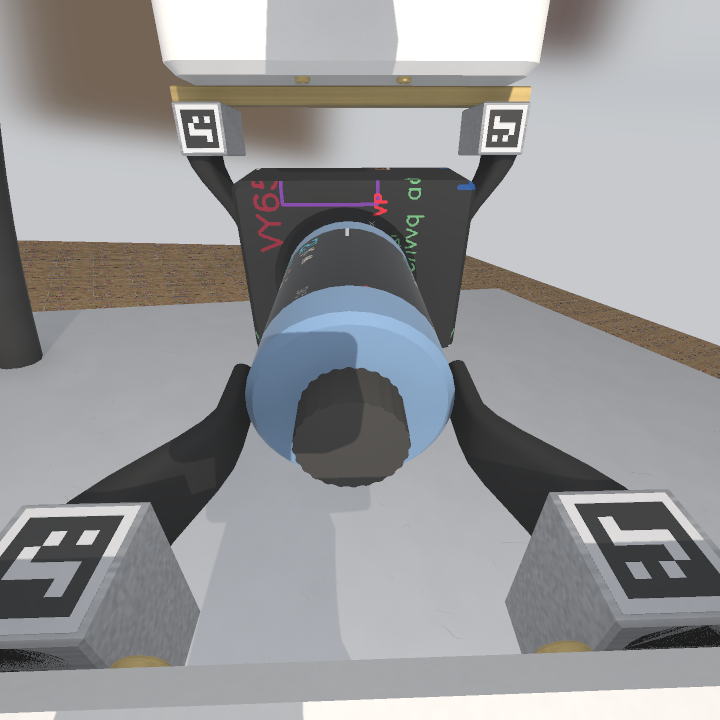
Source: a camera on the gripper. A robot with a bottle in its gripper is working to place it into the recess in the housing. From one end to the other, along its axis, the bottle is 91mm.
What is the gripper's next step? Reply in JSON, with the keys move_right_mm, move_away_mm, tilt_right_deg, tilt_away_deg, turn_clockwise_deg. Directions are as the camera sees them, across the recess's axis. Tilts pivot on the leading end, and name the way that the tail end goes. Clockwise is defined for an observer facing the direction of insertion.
{"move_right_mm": -1.1, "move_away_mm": 0.1, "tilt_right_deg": 0, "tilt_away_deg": 0, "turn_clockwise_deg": 0}
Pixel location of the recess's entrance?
[346, 281]
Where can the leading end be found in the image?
[348, 283]
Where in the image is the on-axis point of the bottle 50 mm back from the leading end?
[349, 347]
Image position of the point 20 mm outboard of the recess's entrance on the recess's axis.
[346, 301]
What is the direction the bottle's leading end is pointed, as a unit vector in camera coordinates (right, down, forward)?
[-0.03, -0.54, 0.84]
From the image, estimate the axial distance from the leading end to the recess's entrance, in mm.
2.6 mm
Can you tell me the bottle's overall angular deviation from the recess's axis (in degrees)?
0.0°
